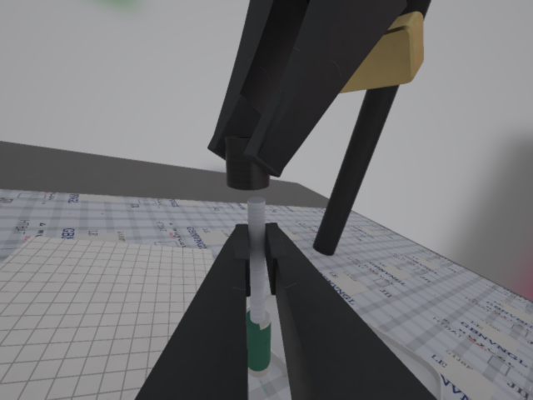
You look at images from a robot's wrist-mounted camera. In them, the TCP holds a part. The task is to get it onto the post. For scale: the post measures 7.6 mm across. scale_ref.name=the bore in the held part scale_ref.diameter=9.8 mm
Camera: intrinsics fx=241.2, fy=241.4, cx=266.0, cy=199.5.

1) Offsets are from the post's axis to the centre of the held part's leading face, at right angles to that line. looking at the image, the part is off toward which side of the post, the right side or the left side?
the left side
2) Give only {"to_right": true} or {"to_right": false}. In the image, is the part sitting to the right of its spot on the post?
{"to_right": false}
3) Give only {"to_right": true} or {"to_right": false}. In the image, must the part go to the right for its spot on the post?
{"to_right": true}
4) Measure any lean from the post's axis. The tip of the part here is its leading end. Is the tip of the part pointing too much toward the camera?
Yes
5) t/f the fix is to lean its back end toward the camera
true
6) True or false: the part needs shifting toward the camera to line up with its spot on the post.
True
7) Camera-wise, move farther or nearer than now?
Nearer
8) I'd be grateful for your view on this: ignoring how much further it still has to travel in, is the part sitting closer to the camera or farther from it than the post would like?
farther
